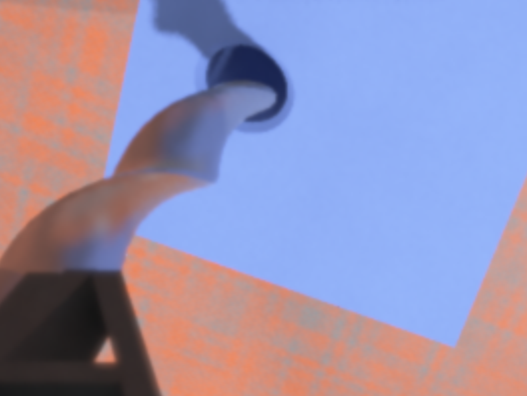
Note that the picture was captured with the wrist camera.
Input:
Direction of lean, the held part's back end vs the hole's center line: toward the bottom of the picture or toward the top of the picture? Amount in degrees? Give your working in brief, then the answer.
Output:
Leading end at (239, 98)
30 mm back along its center line: (81, 248)
If it were straight, that would be at (120, 251)
The difference has a component of 1.5 px toward the top of the picture
At about 12.64 px/mm, that's 1.5 / 12.64 = 0.1 mm
Its back end leans asin(0.1 / 30) = 0° that way
Answer: 0°
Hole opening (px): (244, 87)
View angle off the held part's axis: 32°
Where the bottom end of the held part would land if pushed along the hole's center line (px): (246, 88)
